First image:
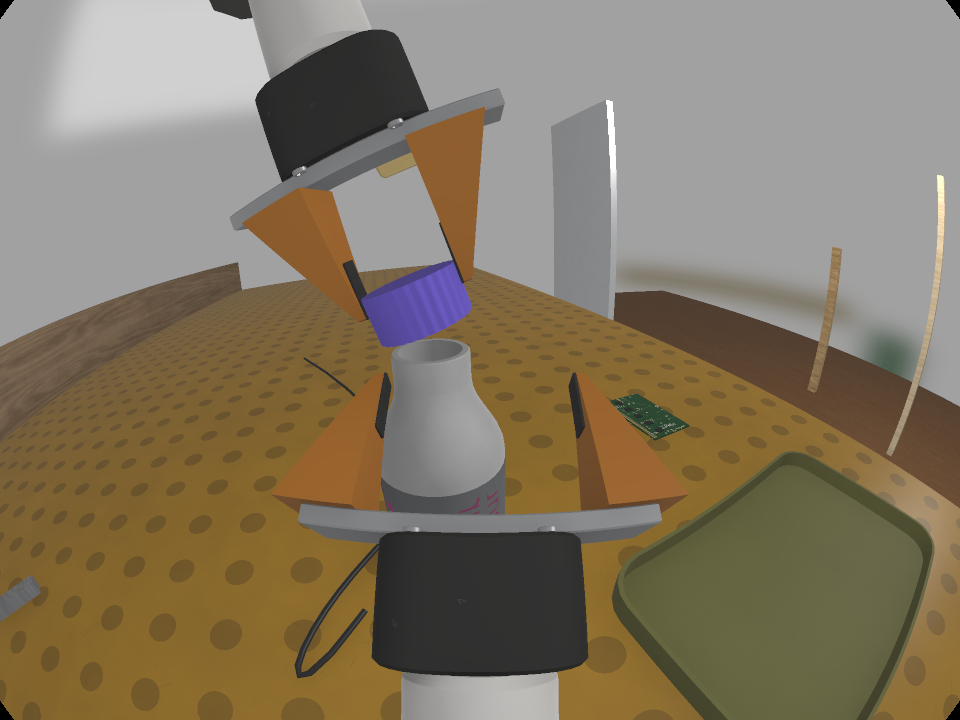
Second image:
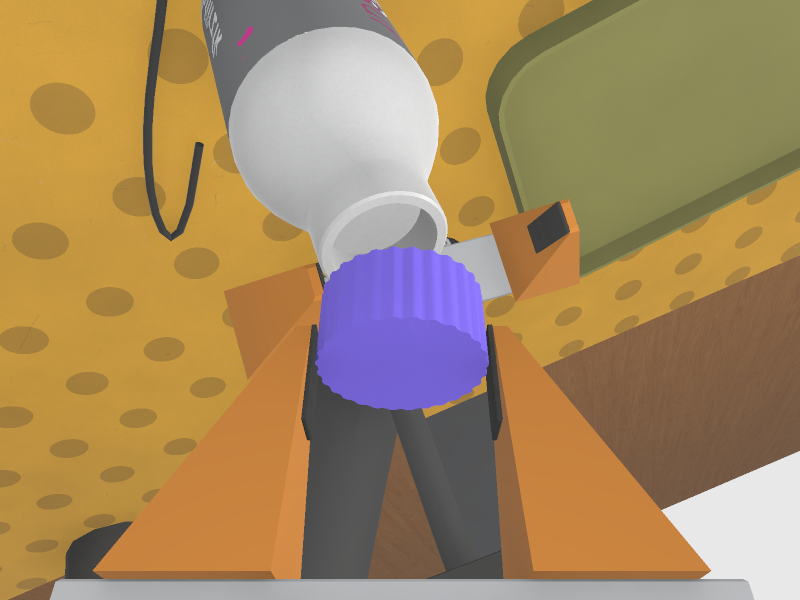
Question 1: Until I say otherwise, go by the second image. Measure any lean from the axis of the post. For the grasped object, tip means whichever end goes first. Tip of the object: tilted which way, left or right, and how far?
18° to the right
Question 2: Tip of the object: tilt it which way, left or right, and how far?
18° to the left
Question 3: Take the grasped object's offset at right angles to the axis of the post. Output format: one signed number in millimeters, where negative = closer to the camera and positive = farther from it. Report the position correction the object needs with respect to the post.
-6
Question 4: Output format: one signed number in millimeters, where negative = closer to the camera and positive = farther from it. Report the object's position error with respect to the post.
6
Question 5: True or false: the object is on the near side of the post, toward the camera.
False
